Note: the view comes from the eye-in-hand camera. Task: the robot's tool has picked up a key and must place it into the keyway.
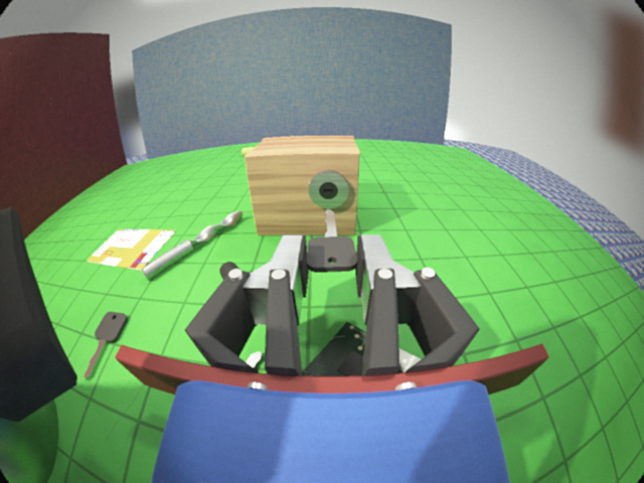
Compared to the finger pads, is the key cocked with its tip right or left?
left
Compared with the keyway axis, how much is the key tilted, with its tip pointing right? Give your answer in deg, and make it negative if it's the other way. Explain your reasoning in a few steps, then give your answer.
Tip at (328, 211)
30 mm back along its center line: (330, 242)
If it were straight, that would be at (327, 241)
The difference has a component of 2.8 px right
At about 2.15 px/mm, that's 2.8 / 2.15 = 1.3 mm
Its rear end leans asin(1.3 / 30) = 2° that way, so its tip points left
Answer: -2
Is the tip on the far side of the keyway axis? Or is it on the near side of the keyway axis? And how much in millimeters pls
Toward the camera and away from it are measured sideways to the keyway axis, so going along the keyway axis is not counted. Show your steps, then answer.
Tip at (328, 211), keyway at (328, 190)
Gap along the axis ≈ 21.6 mm
Pushed straight in, it lands at (328, 196)
Its miss has a component of 5.2 px to the far side
Scale that way ≈ 1.42 px/mm
Offset = 5.2 / 1.42 = 3.7 mm
Answer: 3.7 mm to the far side
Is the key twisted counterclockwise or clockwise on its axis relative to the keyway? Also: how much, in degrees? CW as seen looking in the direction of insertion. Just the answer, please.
1° counterclockwise
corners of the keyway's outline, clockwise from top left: (323, 189), (333, 189), (333, 192), (323, 192)
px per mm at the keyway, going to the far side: 1.4
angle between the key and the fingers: 3°
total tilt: 3°
